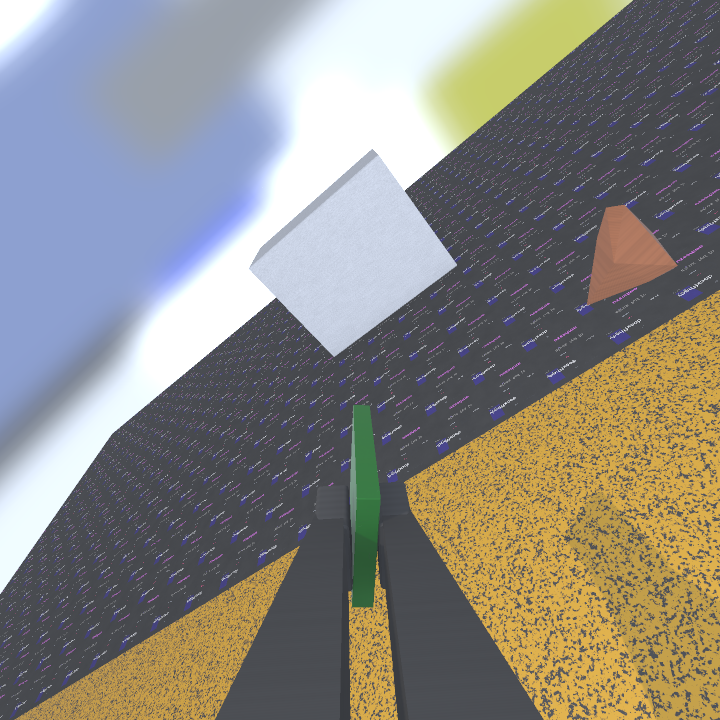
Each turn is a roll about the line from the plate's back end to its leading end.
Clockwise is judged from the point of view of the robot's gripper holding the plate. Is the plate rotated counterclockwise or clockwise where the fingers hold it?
Clockwise

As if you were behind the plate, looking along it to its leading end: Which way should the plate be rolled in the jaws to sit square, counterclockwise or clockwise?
Counterclockwise

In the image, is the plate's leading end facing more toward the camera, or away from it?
Away
